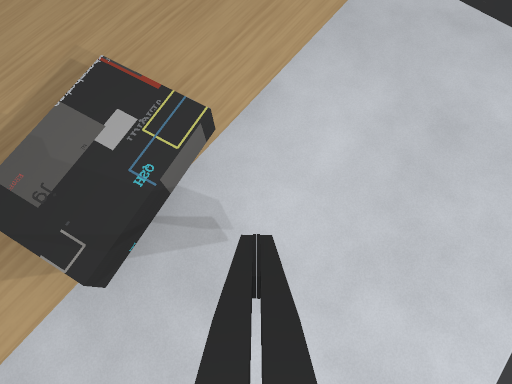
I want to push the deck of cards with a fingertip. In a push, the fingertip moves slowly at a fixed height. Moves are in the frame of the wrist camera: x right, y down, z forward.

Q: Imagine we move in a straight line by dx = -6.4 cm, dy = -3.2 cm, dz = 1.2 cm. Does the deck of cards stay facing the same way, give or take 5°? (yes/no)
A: yes
